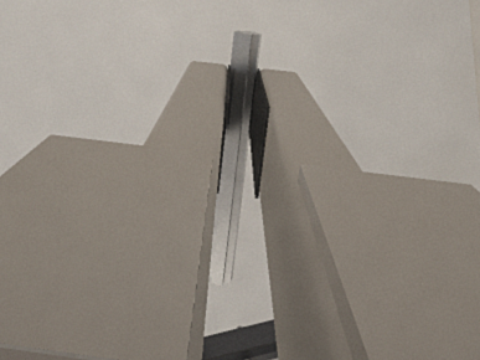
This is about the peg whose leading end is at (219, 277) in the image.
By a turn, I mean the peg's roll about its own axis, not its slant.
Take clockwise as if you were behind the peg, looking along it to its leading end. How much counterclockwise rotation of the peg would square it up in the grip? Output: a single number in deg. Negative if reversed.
14
